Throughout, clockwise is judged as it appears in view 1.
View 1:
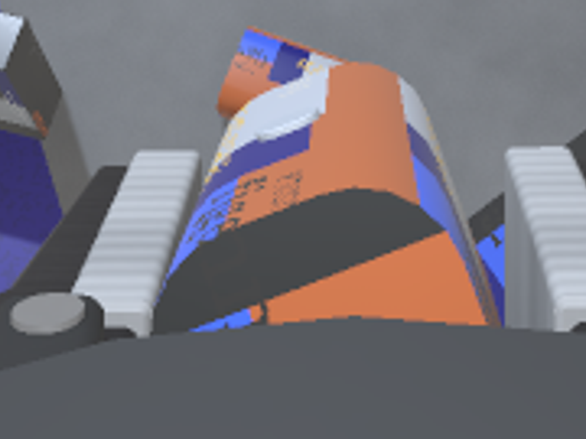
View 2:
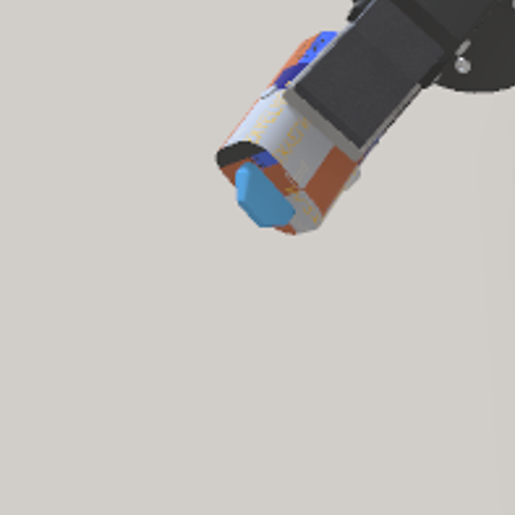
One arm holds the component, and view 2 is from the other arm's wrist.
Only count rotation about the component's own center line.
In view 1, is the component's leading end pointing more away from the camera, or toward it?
away

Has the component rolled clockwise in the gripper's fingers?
no

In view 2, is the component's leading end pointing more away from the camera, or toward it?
toward
